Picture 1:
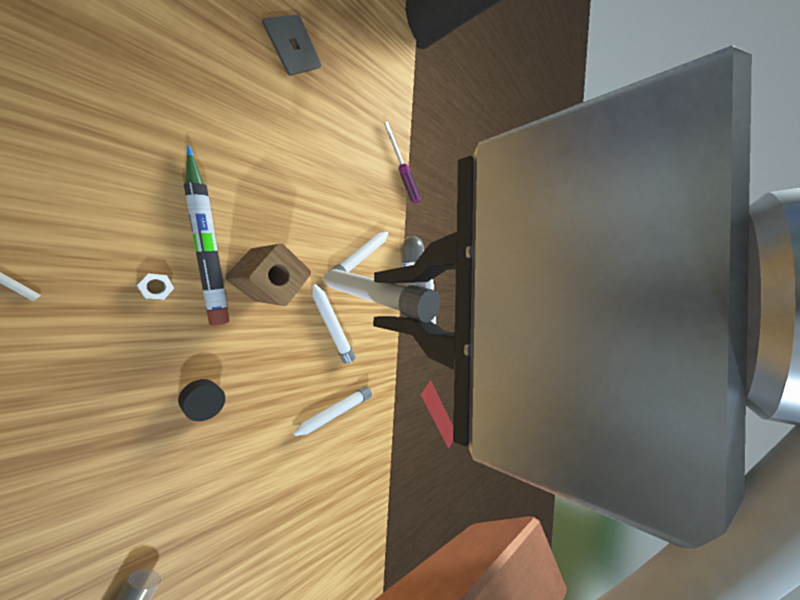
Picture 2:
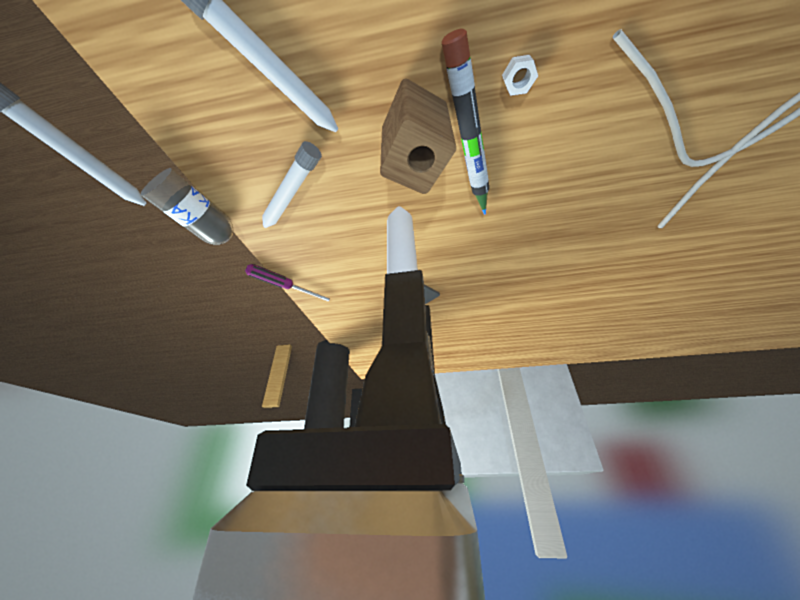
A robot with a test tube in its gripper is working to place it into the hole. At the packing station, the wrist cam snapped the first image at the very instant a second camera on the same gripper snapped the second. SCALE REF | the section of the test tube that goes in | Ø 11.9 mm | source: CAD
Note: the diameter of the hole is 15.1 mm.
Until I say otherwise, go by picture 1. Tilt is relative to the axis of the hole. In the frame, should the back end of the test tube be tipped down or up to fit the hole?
up

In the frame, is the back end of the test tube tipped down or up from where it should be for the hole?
down

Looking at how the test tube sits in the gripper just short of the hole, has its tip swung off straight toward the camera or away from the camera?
Its tip has swung 3.1° away from the camera.

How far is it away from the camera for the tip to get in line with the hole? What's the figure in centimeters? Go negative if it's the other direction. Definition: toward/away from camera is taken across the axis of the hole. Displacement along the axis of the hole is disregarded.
-1.33

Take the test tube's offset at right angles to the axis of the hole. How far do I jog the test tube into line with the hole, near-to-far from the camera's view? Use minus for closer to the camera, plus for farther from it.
-13.3 mm
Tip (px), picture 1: (325, 276)
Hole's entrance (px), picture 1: (279, 275)
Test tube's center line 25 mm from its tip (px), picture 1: (346, 282)
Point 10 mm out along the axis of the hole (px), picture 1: (285, 275)
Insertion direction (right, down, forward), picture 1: [-0.73, -0.06, 0.68]
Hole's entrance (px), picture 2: (421, 159)
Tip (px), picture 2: (399, 209)
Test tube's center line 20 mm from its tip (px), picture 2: (400, 232)
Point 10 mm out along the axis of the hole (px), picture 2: (422, 169)
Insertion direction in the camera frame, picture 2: [-0.01, -0.83, 0.56]
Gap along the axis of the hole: 3.87 cm
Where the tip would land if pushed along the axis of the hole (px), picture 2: (398, 164)
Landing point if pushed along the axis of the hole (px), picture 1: (296, 276)

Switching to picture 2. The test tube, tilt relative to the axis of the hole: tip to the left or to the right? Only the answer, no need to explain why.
Left

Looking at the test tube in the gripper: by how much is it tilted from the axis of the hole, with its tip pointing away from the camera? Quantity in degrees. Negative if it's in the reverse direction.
8.6

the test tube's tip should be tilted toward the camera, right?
yes
